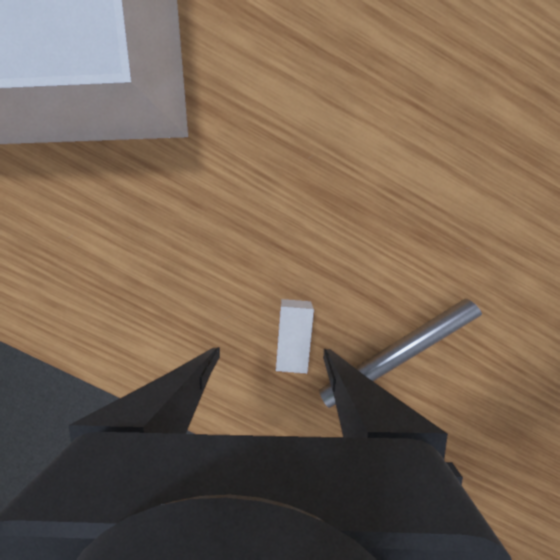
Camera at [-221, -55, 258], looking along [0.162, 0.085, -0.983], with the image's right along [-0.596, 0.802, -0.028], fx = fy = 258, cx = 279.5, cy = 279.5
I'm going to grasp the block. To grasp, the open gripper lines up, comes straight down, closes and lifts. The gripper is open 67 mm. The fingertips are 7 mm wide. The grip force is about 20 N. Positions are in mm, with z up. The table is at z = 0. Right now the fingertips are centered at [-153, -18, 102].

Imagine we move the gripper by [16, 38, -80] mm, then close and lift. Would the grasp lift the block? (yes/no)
yes
